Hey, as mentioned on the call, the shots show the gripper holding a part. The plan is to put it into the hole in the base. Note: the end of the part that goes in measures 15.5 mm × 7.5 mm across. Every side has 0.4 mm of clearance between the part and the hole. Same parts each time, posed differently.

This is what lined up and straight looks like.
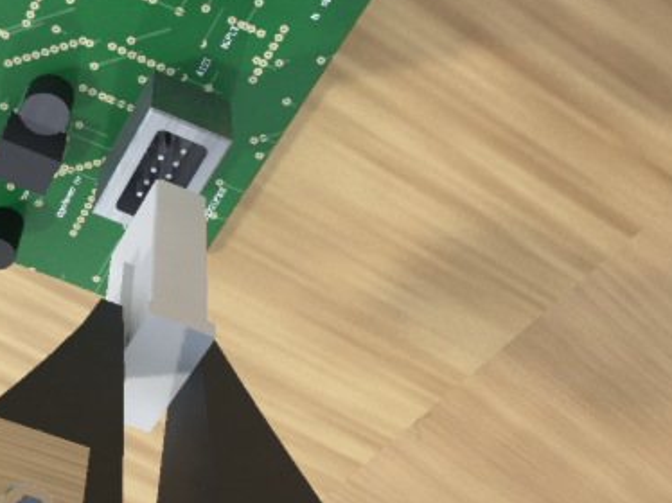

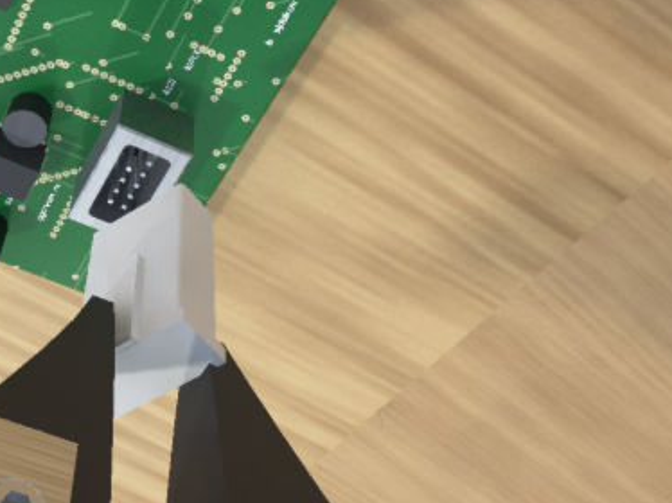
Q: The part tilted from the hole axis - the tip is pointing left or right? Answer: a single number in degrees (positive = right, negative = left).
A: -1

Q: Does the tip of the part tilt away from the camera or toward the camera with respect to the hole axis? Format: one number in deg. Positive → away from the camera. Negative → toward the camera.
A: +1

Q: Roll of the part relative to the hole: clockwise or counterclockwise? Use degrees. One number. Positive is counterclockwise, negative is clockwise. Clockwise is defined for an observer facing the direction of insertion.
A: -28

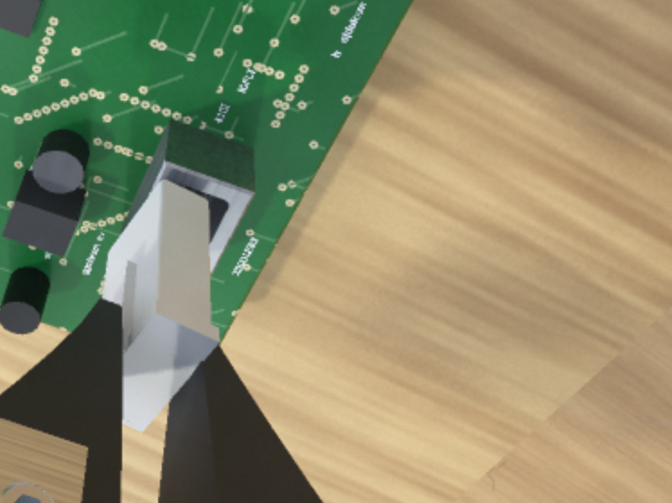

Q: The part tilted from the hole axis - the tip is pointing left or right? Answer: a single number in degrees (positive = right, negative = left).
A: -2

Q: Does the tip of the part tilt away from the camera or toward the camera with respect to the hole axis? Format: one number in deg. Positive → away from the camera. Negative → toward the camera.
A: -1

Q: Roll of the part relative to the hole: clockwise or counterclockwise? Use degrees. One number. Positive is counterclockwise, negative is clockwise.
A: -10

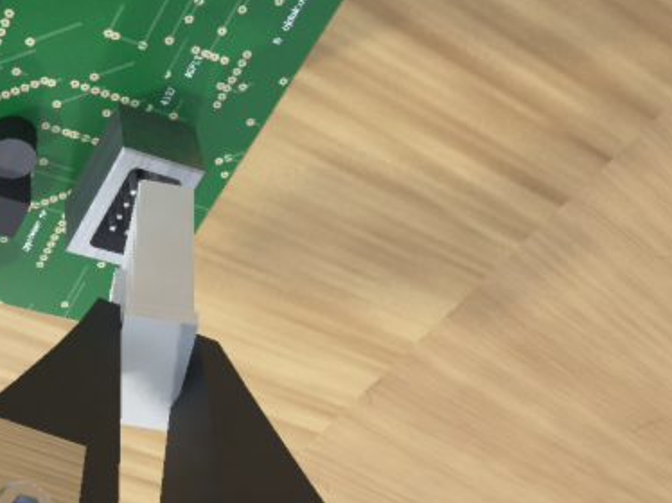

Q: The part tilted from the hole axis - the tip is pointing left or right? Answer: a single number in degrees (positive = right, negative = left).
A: +8

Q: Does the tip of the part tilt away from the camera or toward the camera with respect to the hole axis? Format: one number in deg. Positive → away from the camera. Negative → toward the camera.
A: +4

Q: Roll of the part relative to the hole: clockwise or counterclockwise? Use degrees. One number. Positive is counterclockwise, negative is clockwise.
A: +15

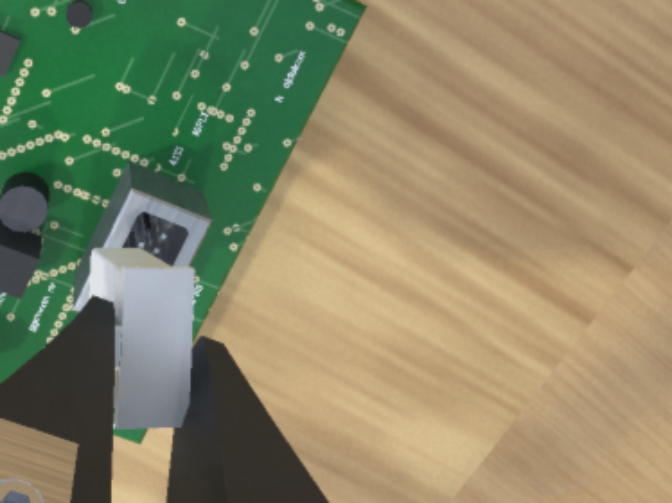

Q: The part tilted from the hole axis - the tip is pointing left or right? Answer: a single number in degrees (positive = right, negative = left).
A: -10

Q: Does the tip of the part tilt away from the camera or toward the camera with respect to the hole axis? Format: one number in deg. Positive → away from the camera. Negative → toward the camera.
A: +19

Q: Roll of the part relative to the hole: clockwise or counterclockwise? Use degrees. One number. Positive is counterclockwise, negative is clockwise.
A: +19

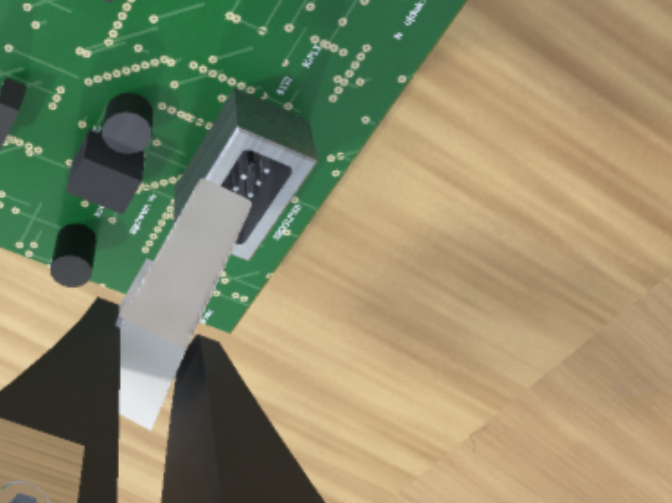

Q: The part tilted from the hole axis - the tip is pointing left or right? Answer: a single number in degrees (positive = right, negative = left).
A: +21

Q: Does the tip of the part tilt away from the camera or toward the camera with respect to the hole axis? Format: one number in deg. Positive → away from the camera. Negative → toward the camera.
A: -3

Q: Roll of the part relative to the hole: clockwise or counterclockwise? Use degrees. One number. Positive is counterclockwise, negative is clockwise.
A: +10

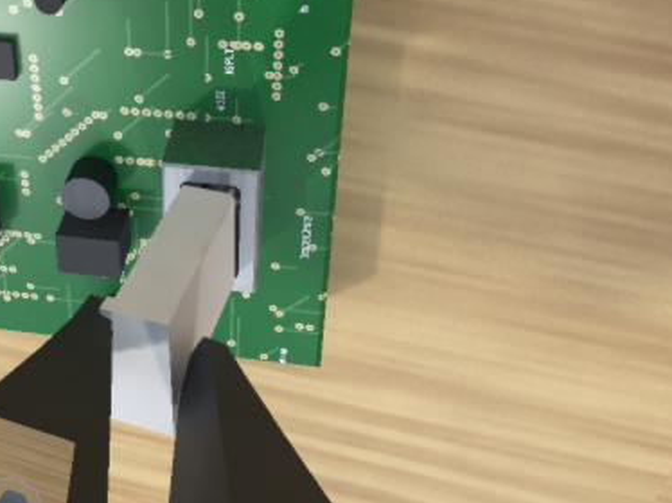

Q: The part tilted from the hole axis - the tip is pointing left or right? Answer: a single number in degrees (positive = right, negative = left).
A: +11

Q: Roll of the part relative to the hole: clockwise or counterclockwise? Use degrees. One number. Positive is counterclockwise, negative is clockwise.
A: +1

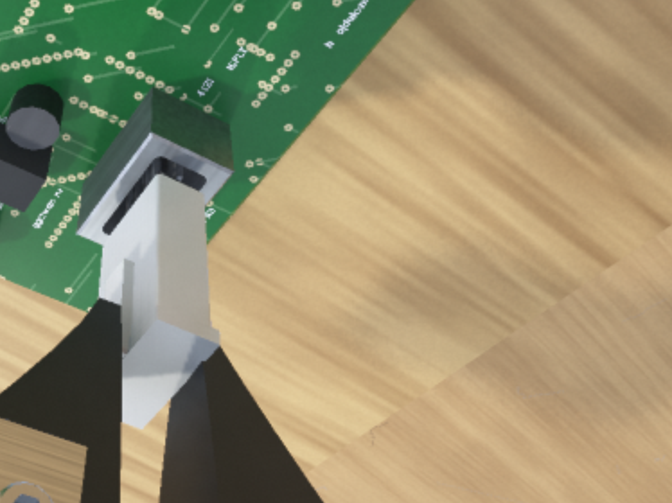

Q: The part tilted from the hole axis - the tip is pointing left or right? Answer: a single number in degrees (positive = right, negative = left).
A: 0

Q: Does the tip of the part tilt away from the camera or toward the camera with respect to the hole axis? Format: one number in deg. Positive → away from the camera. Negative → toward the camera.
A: 0

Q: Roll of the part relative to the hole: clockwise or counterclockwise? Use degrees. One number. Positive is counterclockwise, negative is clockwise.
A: 0
